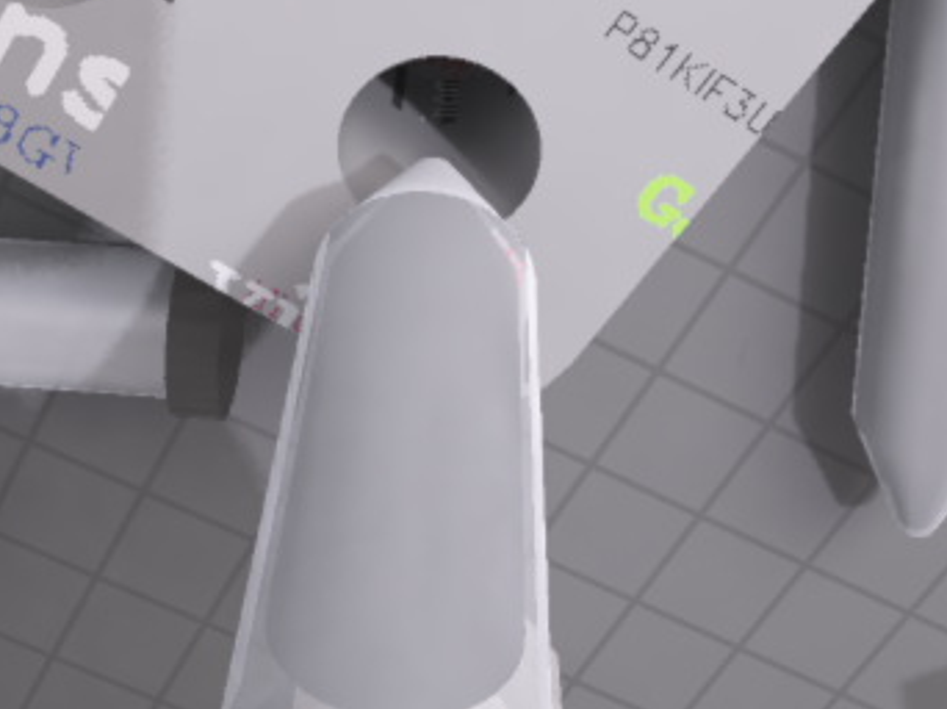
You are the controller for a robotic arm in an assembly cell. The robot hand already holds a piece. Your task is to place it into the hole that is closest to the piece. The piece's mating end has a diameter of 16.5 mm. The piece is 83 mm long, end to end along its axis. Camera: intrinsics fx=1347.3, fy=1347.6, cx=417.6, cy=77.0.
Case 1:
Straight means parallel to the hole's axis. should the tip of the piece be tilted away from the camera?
yes

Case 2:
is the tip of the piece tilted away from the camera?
no

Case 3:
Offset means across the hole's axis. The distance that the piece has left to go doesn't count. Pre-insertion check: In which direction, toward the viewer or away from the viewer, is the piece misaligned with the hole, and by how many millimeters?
Away from the viewer, 2.4 mm
